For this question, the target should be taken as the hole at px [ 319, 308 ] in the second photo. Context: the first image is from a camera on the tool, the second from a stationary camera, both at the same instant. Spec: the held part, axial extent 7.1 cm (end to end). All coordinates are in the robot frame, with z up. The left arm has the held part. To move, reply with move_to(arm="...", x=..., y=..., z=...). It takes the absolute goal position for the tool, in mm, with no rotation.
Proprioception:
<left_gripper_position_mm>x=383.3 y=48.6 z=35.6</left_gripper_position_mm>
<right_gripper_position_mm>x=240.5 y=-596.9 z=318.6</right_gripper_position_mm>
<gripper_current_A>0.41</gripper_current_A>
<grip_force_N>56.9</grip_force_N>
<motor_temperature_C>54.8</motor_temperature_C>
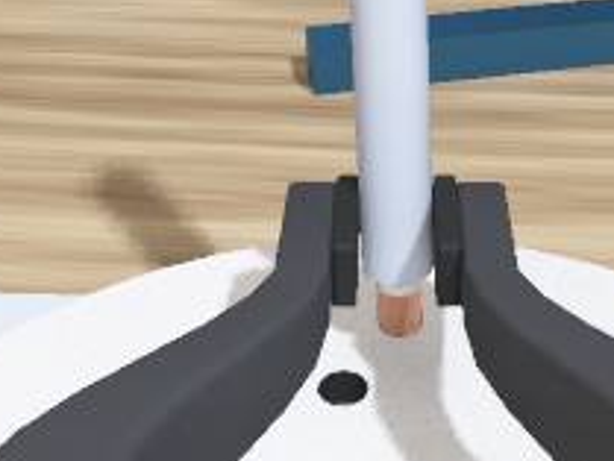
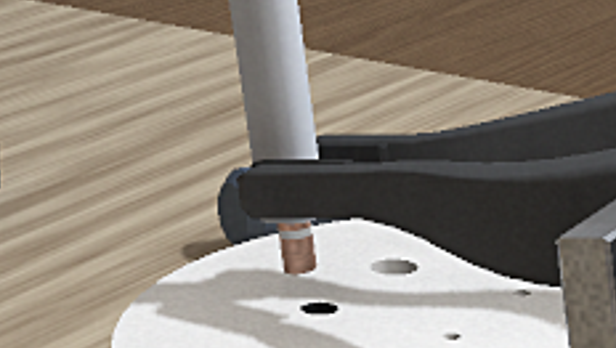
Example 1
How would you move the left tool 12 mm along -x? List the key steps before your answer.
Now at x=383.3 y=48.6 z=35.6
Move by x=-12.0 y=0.0 z=0.0
x: 383.3 - 12.0 = 371.3
y: 48.6 + 0.0 = 48.6
z: 35.6 + 0.0 = 35.6
So: move_to(arm="left", x=371.3, y=48.6, z=35.6)
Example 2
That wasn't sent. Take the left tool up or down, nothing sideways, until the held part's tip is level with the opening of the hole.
move_to(arm="left", x=383.3, y=48.6, z=32.9)
